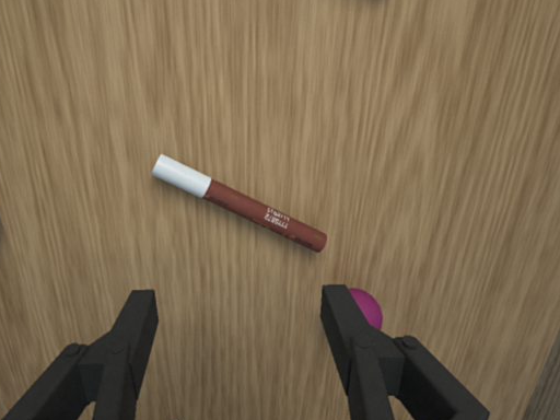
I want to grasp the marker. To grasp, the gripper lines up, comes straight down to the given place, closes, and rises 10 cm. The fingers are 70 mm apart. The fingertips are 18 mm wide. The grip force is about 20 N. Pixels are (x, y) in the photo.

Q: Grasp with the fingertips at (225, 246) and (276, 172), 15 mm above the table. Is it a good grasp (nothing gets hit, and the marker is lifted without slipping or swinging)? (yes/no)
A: no
